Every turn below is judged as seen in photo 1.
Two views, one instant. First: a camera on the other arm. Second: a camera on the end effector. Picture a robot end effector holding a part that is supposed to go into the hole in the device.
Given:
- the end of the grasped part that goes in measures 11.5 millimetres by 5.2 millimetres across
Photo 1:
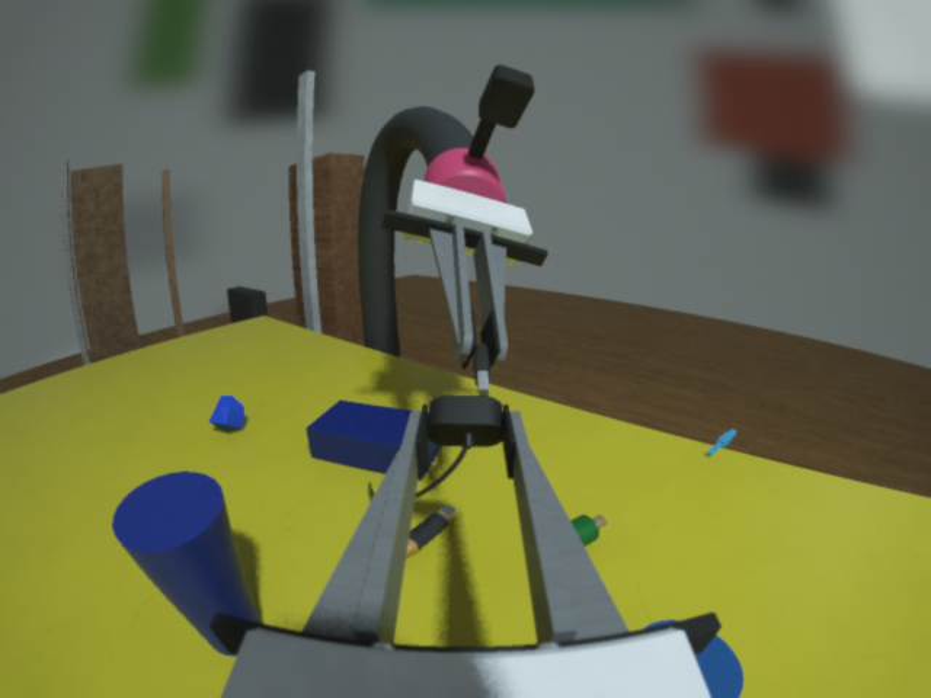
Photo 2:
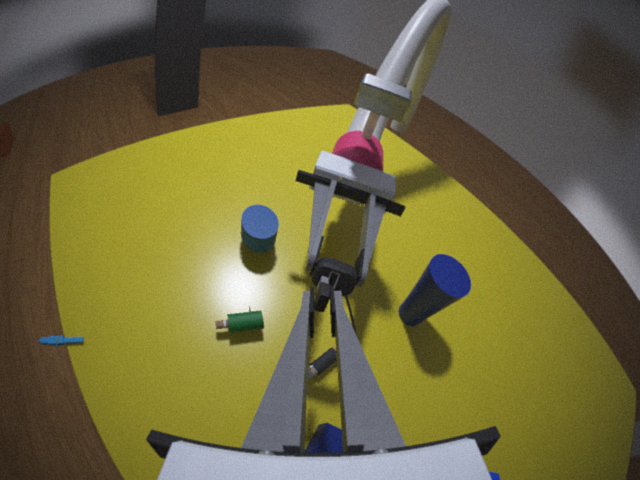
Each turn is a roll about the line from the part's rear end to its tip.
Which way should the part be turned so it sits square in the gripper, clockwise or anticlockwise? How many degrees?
Clockwise, 20 deg
